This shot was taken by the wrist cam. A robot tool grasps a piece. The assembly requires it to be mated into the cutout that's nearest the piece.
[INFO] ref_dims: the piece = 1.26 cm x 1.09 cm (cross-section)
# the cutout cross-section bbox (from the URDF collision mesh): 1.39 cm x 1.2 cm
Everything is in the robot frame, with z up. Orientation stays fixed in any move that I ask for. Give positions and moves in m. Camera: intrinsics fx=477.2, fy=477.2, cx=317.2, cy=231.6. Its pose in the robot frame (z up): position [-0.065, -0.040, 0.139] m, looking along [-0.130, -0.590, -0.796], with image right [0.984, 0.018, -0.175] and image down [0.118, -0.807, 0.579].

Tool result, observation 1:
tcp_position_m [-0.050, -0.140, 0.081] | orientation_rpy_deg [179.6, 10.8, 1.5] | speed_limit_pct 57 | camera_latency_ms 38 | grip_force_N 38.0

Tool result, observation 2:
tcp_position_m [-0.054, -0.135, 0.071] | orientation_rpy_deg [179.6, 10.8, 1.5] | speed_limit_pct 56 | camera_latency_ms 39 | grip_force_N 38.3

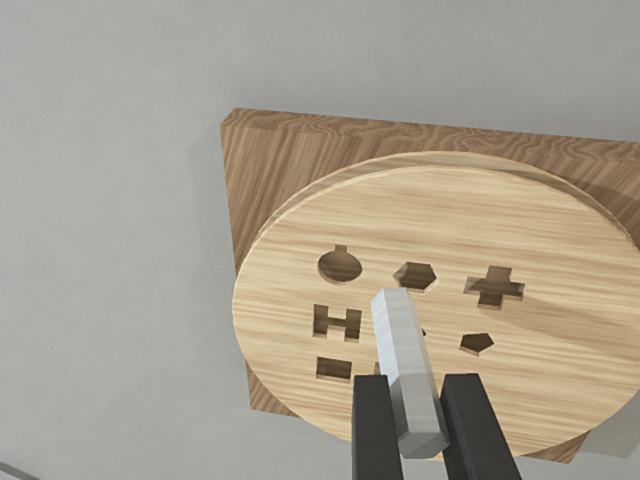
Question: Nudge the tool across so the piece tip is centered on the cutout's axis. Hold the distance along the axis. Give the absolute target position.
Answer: [-0.047, -0.137, 0.071]
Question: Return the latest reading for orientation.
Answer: [179.6, 10.8, 1.5]
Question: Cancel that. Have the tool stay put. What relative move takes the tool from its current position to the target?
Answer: [0.000, 0.000, 0.000]
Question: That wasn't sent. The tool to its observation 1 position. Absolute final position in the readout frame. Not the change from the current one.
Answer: [-0.050, -0.140, 0.081]
